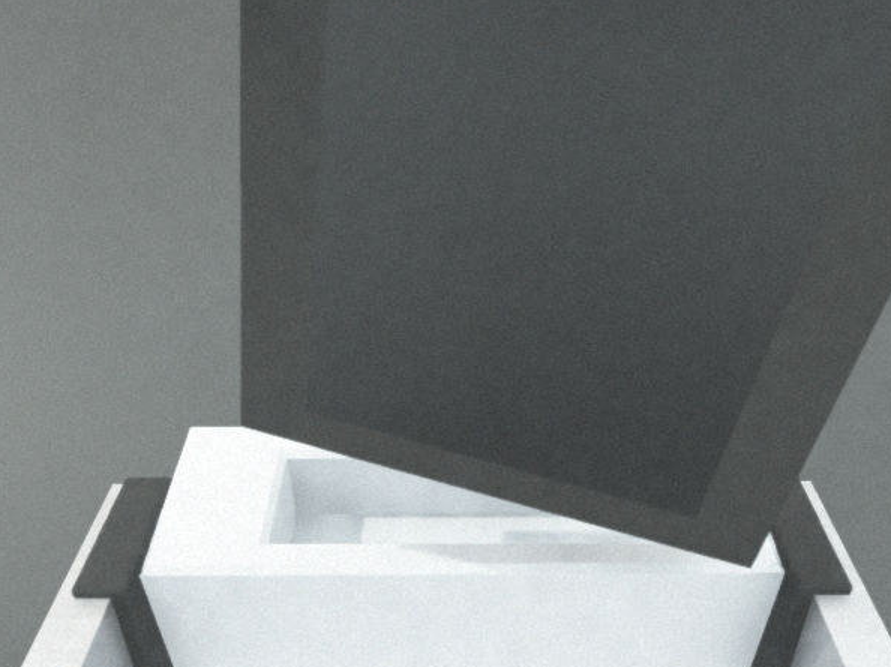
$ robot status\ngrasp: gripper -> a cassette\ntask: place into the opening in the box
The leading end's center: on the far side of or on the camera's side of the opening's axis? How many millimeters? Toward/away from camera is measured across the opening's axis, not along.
7.6 mm to the camera's side

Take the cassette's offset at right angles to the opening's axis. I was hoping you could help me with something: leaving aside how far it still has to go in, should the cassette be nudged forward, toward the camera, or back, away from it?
back

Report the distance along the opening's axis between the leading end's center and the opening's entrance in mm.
13.6 mm

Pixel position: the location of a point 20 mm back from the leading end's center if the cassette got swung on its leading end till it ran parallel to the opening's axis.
x=507, y=316

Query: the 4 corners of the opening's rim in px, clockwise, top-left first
x=285, y=453, x=710, y=451, x=737, y=537, x=266, y=539

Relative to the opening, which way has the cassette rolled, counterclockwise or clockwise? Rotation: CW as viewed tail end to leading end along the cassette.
Clockwise

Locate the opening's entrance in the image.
x=500, y=493

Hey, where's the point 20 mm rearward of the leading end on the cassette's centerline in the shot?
x=536, y=313

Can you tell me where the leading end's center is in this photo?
x=502, y=457

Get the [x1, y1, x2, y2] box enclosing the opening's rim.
[266, 451, 737, 539]

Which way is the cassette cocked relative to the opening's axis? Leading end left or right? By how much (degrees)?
9° left

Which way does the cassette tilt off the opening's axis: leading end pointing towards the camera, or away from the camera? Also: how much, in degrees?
4° towards

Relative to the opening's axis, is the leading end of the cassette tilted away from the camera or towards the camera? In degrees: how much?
4° towards

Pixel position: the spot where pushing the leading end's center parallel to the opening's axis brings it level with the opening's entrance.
x=499, y=534

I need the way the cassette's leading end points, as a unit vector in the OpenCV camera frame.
[-0.15, 0.77, 0.62]
